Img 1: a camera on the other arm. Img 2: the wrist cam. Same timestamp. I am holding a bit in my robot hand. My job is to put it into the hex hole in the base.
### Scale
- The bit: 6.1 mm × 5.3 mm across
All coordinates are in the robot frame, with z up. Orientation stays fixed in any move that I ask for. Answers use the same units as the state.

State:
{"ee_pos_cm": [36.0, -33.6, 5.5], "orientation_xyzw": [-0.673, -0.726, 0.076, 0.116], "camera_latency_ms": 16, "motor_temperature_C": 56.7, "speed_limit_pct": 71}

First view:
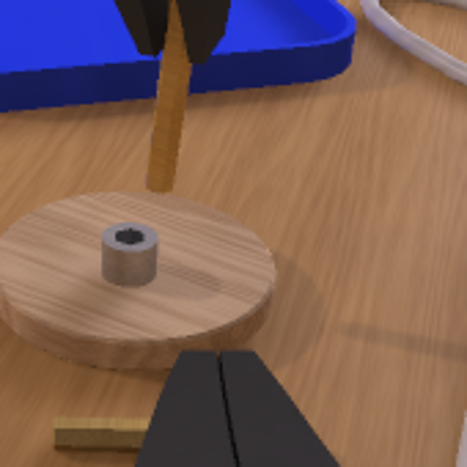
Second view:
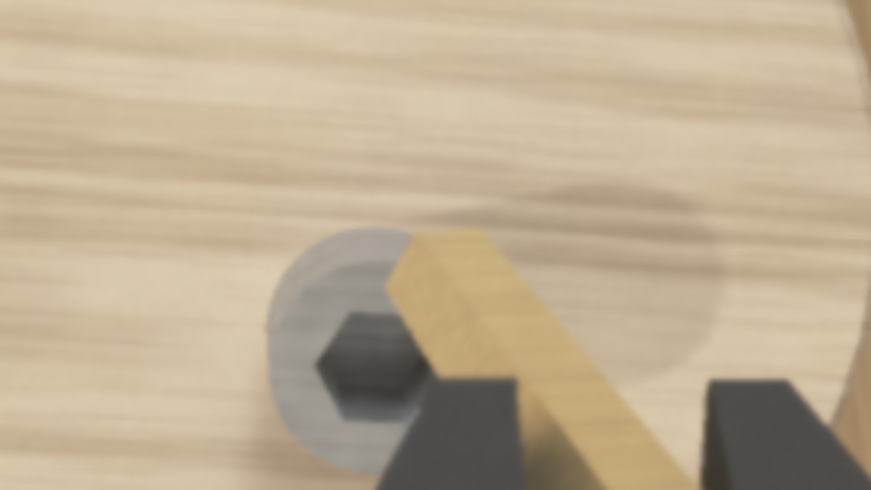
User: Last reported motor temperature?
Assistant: 56.7 C
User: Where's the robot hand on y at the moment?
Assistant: -33.6 cm
